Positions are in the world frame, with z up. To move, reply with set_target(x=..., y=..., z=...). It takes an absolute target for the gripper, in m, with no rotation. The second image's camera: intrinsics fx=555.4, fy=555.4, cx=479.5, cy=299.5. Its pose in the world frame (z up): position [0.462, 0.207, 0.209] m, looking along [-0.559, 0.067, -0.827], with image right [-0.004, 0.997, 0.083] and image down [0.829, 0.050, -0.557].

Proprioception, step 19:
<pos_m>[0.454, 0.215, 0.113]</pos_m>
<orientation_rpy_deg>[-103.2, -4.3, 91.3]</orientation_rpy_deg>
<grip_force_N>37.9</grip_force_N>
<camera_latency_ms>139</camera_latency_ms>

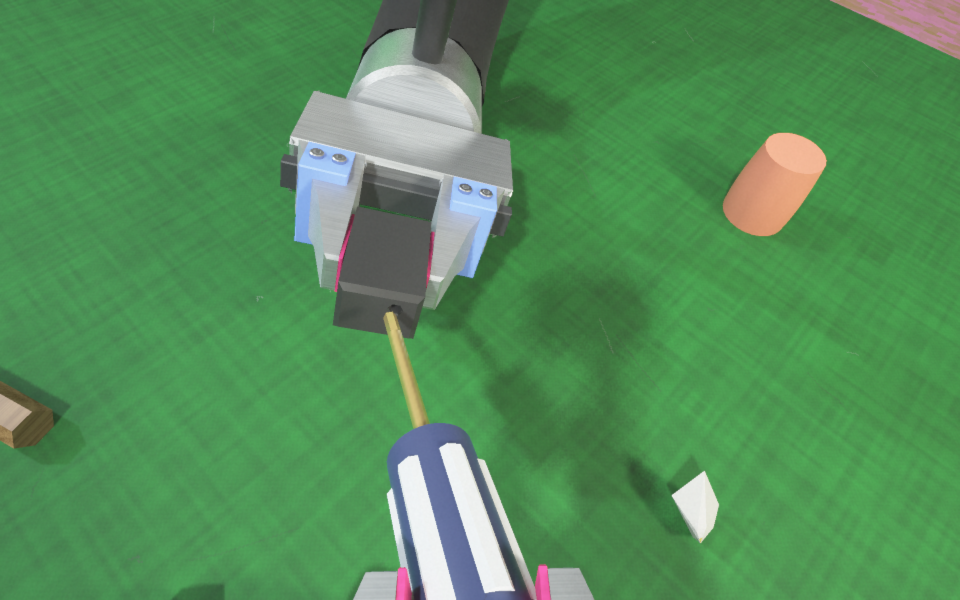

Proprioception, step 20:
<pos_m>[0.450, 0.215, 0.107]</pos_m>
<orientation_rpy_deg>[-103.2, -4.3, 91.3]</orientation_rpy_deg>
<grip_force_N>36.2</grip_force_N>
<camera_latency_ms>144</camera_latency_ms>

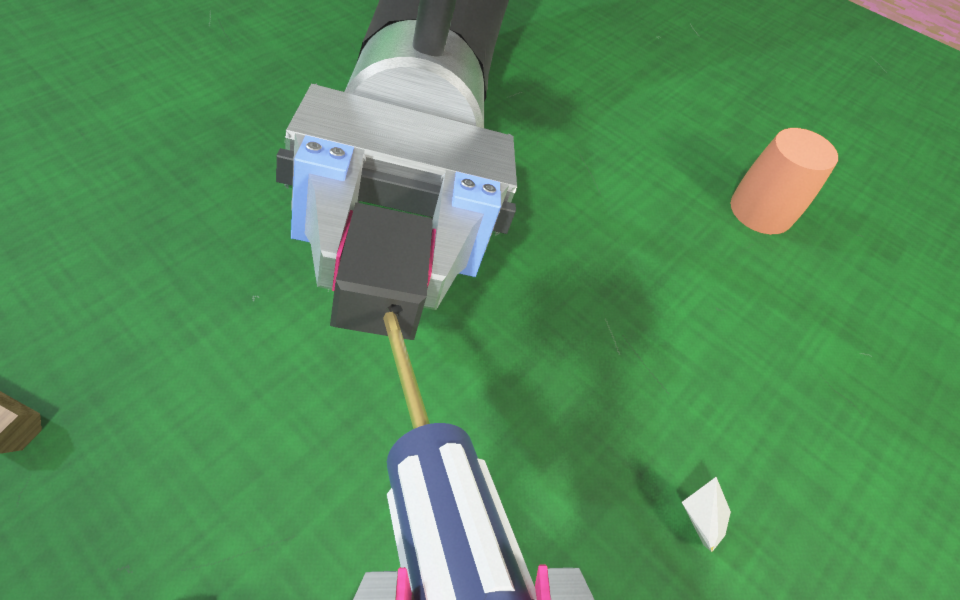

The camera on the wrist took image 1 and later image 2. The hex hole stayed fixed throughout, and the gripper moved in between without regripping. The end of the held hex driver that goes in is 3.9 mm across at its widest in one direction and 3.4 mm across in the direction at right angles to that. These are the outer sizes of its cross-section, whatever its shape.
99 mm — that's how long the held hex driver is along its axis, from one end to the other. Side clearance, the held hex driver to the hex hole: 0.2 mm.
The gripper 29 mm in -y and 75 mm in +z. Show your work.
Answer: Now at [0.450, 0.215, 0.107]
Move by [0.000, -0.029, 0.075]
x: 0.450 + 0.000 = 0.450
y: 0.215 - 0.029 = 0.186
z: 0.107 + 0.075 = 0.182
So: set_target(x=0.450, y=0.186, z=0.182)

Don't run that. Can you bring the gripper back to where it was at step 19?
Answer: set_target(x=0.454, y=0.215, z=0.113)
